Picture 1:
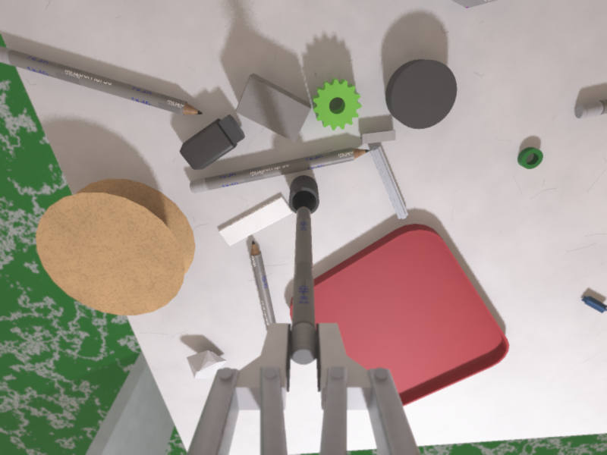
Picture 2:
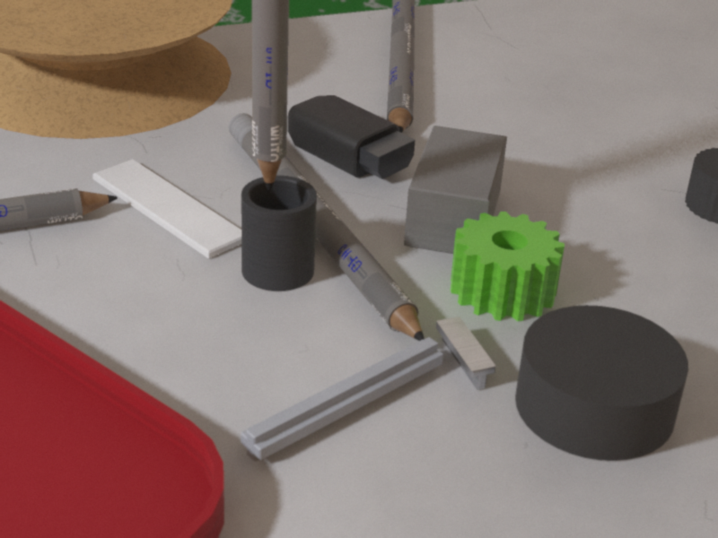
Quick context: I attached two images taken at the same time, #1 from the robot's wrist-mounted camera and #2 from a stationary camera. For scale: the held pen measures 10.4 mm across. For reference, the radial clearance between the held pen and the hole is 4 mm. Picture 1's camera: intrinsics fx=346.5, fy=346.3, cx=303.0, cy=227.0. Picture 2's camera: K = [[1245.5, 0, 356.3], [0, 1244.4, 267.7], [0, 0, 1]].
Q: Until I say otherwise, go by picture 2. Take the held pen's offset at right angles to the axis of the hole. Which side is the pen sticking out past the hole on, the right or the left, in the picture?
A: left
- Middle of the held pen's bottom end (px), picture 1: (303, 206)
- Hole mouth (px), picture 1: (304, 201)
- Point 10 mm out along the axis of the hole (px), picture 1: (304, 207)
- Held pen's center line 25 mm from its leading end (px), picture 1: (303, 220)
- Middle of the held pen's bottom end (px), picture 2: (269, 189)
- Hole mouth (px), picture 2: (279, 194)
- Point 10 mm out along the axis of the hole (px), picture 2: (279, 166)
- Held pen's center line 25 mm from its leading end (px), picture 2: (269, 117)
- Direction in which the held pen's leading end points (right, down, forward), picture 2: [-0.04, 0.83, 0.56]
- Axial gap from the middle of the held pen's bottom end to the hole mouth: 1.8 mm
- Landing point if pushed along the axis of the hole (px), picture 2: (269, 194)
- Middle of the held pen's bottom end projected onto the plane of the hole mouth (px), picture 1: (303, 205)
